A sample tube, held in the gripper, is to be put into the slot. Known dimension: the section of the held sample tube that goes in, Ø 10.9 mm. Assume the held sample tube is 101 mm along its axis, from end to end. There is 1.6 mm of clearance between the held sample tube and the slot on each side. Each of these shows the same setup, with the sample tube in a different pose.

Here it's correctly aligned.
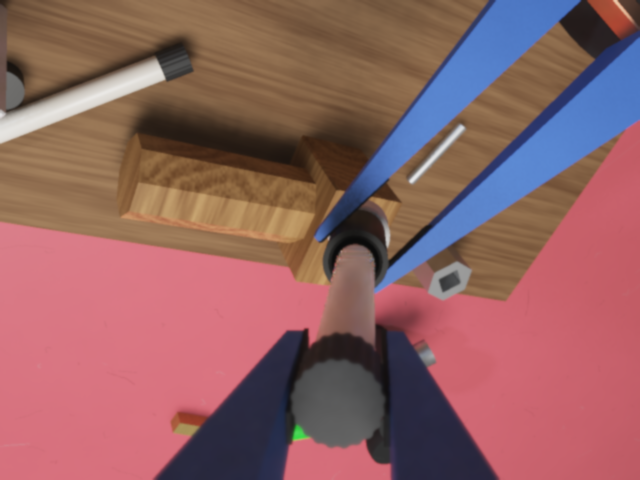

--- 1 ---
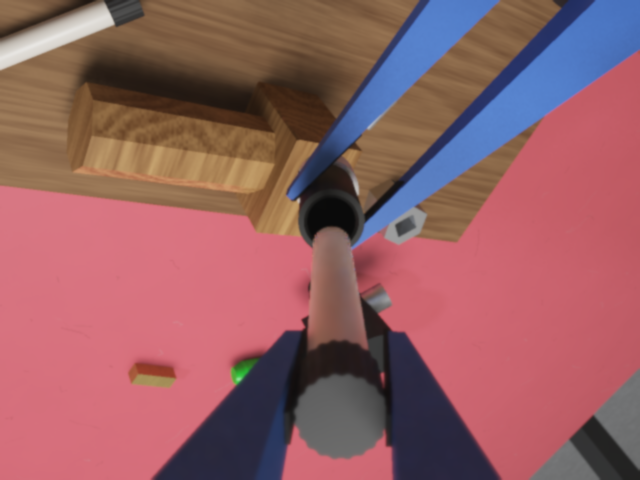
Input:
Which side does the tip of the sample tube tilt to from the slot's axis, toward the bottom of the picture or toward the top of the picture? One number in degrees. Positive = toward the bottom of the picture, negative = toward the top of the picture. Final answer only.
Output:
1

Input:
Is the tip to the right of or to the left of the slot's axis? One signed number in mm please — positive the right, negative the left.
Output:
0.1

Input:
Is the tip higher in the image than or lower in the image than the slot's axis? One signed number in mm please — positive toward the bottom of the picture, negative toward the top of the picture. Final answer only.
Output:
6.5

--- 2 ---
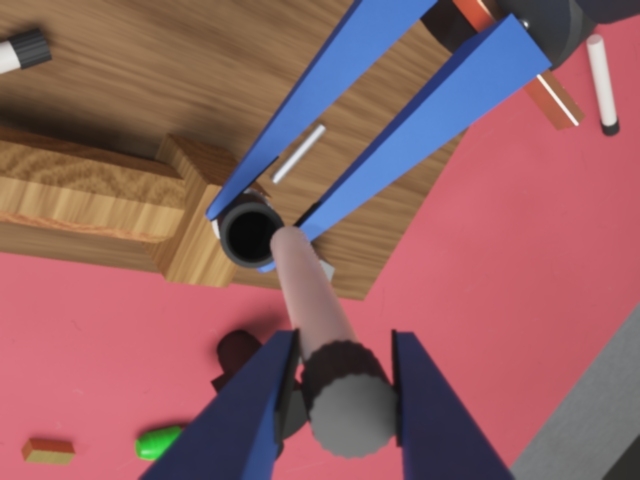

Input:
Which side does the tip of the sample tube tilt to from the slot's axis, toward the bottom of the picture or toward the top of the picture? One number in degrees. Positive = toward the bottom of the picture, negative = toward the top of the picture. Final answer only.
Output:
-7

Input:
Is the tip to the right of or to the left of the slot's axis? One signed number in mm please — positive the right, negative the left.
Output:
10.1

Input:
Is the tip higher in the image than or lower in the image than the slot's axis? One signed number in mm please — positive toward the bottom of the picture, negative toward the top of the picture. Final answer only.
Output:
2.2

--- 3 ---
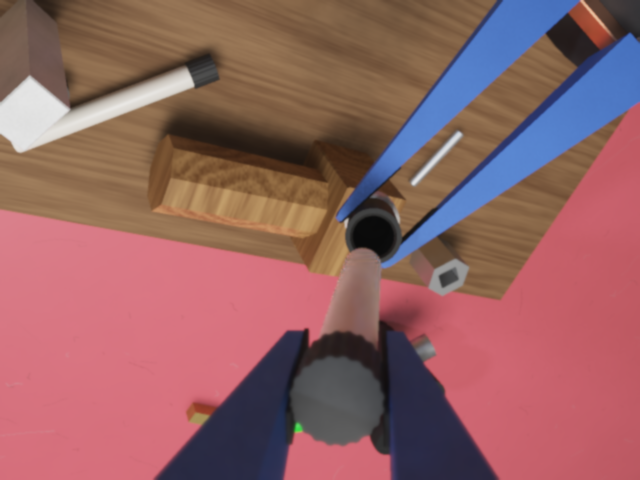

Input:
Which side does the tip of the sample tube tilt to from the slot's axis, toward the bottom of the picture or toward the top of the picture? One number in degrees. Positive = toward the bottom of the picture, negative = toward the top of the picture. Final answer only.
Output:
-1

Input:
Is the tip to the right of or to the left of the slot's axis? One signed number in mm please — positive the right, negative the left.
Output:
-3.4

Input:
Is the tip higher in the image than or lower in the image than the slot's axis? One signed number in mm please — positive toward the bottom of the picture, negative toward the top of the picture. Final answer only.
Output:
4.2

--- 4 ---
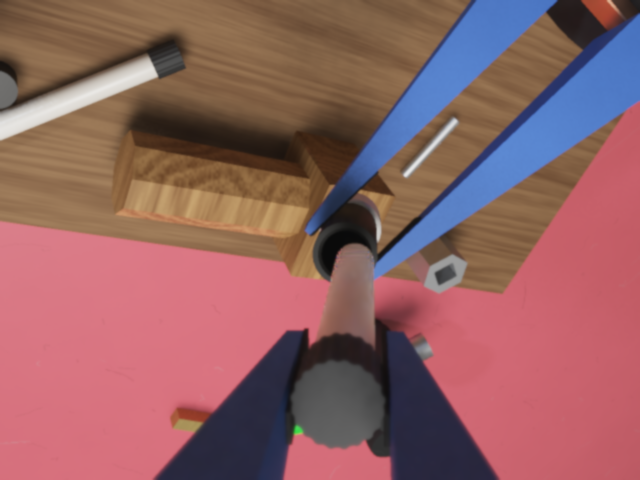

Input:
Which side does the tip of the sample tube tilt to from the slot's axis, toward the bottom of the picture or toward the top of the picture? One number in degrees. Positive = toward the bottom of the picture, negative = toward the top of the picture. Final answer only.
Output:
0

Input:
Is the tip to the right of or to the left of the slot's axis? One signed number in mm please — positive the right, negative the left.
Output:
3.0

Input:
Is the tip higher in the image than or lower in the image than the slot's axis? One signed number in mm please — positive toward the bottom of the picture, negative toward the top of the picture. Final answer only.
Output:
1.5

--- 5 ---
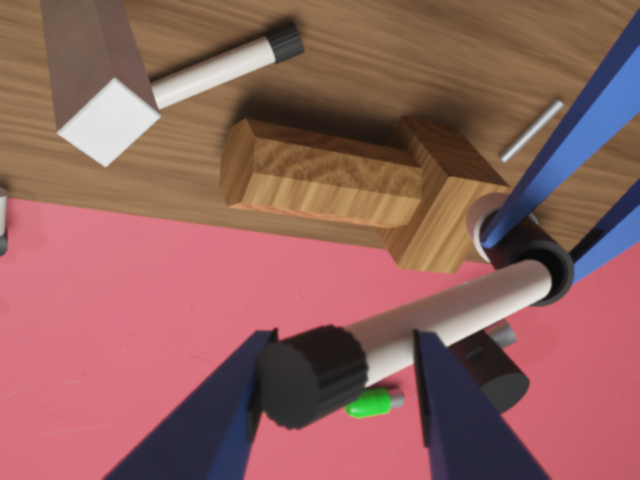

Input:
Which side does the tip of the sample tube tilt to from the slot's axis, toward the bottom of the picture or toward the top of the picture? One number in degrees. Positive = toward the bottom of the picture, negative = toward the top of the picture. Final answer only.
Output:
4

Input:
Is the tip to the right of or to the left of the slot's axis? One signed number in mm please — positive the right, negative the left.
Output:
-3.0

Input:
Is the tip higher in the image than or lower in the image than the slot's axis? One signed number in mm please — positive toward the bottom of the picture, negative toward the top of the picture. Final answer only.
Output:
0.0
